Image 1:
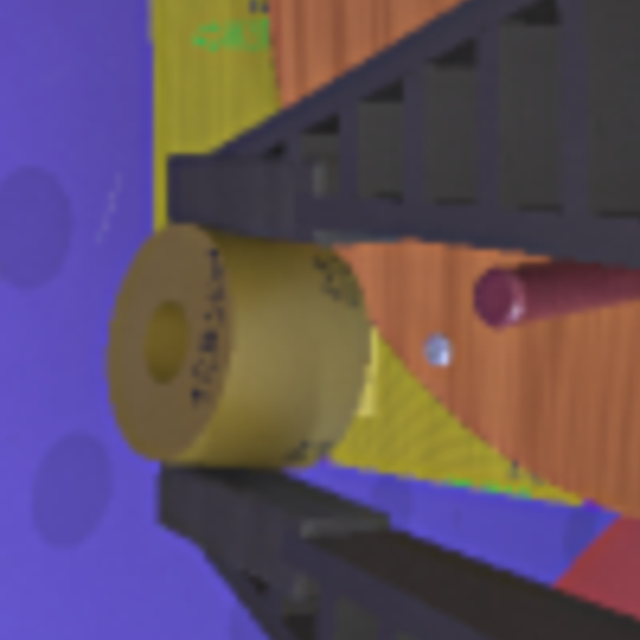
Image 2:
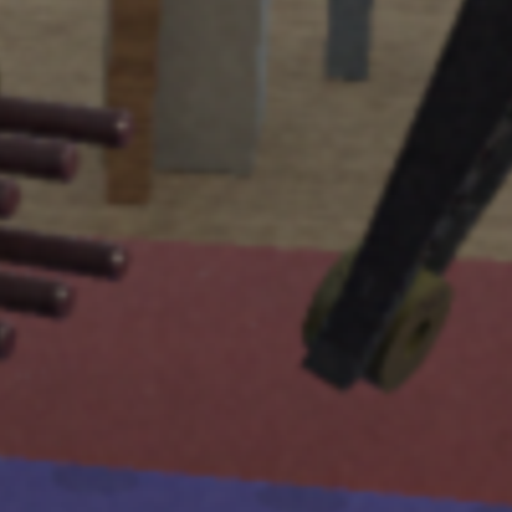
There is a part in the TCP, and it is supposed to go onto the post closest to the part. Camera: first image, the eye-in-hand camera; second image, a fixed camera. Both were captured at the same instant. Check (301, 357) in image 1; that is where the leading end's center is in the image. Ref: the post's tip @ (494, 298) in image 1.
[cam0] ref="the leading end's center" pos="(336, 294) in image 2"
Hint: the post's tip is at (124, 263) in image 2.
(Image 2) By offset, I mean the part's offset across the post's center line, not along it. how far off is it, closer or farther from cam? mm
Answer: farther, 3.1 mm

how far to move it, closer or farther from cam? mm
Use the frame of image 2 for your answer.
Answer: closer, 3.1 mm

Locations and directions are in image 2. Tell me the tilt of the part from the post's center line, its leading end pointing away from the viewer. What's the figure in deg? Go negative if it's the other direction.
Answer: 3

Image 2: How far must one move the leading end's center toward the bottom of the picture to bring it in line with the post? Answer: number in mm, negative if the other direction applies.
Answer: 0.5

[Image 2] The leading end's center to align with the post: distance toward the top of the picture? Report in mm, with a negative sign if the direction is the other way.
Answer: -0.5

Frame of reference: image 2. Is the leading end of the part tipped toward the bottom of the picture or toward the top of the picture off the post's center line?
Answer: Up

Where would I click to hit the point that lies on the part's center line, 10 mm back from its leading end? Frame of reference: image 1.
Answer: (227, 348)

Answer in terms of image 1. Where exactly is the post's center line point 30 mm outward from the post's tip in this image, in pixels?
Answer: (368, 318)

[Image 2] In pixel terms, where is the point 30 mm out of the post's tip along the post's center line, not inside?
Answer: (269, 286)

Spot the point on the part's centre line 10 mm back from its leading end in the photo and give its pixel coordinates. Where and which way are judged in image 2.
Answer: (381, 318)

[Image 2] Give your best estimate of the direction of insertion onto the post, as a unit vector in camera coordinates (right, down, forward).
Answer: [-0.83, -0.14, 0.55]

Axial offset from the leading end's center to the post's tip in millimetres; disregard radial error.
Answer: 42.4 mm

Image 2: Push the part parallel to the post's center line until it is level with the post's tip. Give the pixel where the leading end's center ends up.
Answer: (129, 261)

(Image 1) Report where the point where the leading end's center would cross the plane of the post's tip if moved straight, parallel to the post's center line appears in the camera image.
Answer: (490, 323)
